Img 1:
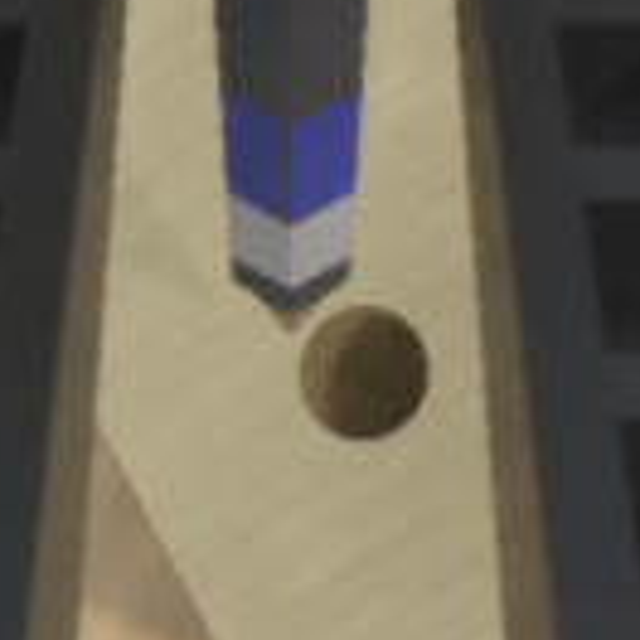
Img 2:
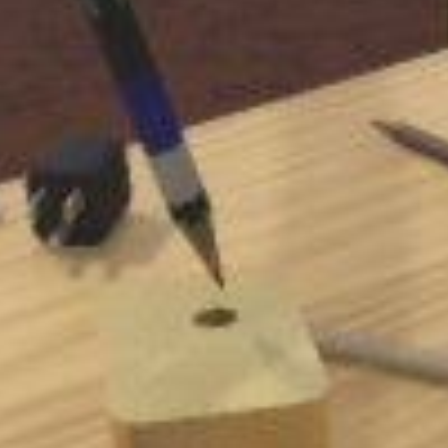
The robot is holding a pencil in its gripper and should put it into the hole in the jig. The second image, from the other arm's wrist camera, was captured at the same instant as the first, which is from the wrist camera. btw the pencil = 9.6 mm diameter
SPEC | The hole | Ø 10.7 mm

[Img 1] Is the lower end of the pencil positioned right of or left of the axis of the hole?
Left

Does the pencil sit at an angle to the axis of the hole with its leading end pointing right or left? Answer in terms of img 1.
Left

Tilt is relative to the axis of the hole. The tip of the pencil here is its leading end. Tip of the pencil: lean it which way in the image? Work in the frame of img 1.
Right

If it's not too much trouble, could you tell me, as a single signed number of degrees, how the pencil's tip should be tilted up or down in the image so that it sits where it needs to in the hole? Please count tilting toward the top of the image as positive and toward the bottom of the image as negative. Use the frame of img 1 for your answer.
+8°

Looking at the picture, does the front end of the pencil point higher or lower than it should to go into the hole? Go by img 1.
lower

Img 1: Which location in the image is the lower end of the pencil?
[290, 327]

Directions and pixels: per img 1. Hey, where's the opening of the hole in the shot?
[363, 372]

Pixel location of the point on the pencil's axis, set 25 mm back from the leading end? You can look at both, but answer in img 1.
[290, 220]

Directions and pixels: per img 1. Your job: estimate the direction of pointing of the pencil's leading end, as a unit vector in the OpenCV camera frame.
[0.00, 0.50, 0.87]

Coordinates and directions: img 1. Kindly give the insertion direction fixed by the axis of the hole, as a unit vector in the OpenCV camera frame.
[0.24, 0.36, 0.90]

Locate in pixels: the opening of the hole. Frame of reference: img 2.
[215, 317]

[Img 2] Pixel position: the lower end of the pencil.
[222, 287]

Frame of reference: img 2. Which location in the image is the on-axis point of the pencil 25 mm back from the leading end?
[184, 195]

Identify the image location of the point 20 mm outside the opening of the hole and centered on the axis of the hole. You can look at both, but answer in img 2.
[209, 242]

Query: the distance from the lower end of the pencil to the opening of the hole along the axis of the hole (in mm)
10

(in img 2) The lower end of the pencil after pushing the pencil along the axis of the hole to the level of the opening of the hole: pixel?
[225, 324]

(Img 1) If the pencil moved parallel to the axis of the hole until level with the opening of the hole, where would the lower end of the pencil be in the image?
[320, 344]

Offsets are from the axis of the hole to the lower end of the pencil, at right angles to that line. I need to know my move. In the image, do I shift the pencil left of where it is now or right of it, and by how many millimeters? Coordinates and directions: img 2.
Left of it, 2 mm

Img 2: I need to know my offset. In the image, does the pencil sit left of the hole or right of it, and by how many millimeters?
Right of it, 2 mm
